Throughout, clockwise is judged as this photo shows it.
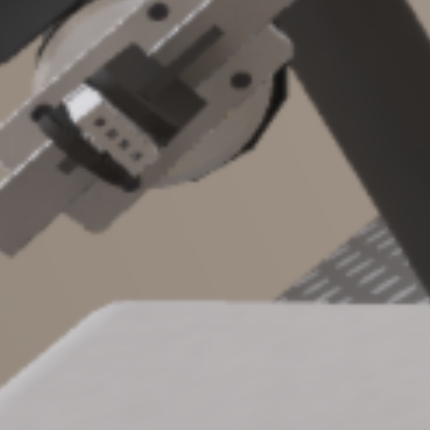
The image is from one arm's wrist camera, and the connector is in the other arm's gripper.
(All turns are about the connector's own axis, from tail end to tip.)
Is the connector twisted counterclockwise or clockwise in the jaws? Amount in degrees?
Clockwise, 5°

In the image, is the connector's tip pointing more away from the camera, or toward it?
Toward
